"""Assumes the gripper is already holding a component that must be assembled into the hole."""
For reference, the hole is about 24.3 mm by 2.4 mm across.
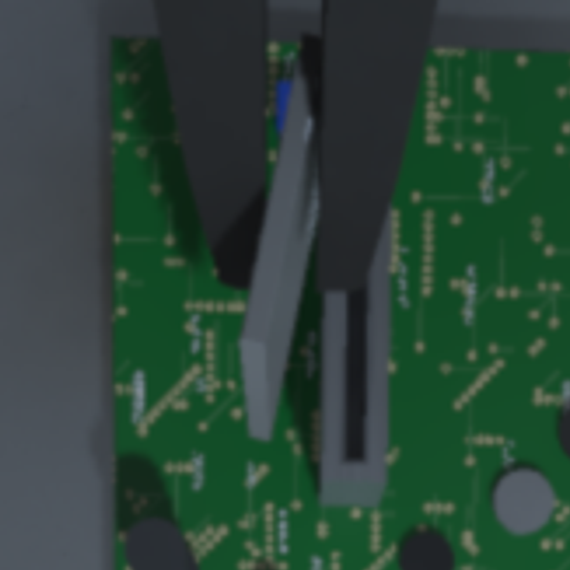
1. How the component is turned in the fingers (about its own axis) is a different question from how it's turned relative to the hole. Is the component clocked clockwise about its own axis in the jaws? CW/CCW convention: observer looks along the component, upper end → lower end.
Yes

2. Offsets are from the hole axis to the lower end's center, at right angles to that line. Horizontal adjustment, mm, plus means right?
7.8 mm

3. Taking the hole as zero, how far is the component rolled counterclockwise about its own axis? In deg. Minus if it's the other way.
-12

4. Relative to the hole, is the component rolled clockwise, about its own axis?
Yes

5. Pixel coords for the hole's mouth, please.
[356, 342]

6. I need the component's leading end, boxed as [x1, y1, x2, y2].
[250, 198, 318, 441]

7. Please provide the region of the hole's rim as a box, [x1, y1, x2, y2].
[343, 222, 369, 459]

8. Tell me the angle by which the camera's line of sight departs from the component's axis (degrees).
17°

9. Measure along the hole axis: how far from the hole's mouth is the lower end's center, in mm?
6.4 mm

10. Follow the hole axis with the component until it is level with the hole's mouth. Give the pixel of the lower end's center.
[284, 340]

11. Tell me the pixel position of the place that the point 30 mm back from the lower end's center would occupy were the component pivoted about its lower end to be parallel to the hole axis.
[283, 201]
